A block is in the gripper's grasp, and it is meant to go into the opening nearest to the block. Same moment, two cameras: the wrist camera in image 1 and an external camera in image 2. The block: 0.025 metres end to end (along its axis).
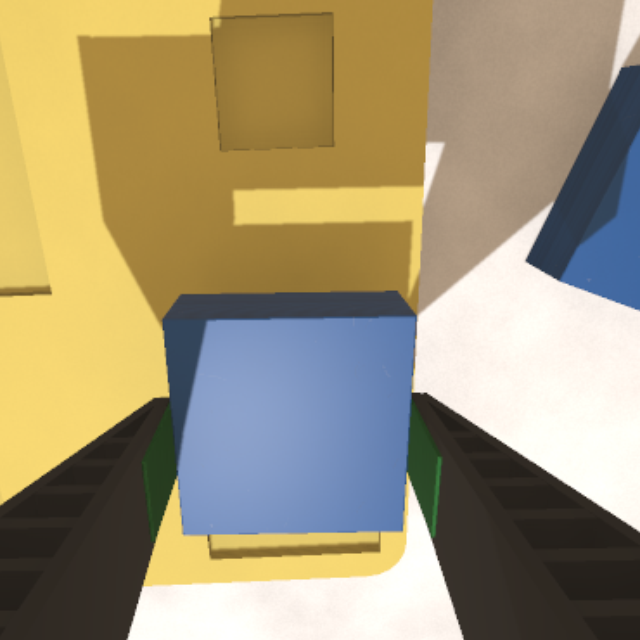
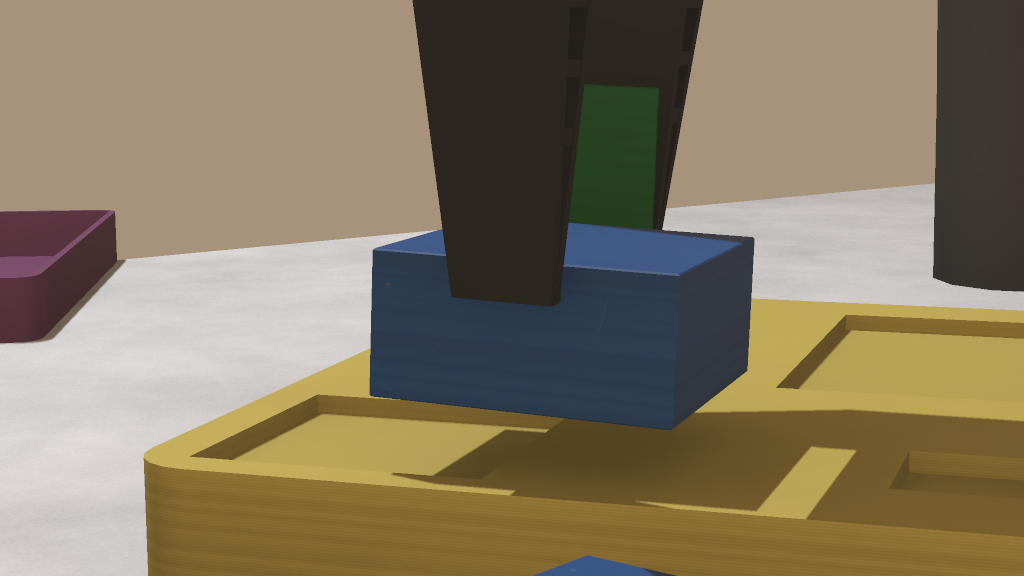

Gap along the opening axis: 11.3 mm
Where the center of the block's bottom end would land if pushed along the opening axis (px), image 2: [567, 446]
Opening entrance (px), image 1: [291, 483]
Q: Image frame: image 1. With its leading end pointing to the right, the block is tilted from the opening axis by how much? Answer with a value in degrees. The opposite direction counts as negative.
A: 1
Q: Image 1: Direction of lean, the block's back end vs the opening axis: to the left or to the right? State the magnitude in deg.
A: Left, 1°
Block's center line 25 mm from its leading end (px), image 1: [291, 433]
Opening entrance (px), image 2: [391, 432]
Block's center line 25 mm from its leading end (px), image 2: [572, 243]
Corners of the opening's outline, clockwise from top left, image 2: [189, 456], [317, 394], [574, 411], [480, 479]
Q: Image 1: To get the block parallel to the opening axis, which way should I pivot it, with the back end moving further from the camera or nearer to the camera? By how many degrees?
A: Further, 2°
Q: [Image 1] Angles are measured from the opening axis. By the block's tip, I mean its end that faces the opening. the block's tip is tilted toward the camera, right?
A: no
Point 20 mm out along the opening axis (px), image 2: [389, 325]
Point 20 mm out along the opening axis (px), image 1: [293, 521]
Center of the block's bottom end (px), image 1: [290, 393]
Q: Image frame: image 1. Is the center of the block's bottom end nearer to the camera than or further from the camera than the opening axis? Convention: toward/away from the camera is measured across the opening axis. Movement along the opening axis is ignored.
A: Nearer
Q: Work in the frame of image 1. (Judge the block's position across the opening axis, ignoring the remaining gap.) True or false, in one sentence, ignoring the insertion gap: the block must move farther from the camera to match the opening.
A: True, it must move farther from the camera.
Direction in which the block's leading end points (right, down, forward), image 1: [-0.01, -0.39, 0.92]
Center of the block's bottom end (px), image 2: [567, 383]
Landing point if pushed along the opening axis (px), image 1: [290, 377]
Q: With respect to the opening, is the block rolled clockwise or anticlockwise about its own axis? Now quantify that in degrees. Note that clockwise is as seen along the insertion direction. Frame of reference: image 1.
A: Clockwise, 1°
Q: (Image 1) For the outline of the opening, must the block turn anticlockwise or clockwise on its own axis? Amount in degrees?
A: Anticlockwise, 1°
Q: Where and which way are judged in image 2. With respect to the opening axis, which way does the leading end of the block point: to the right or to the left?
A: Left
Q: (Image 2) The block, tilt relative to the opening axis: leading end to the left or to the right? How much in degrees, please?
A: Left, 2°
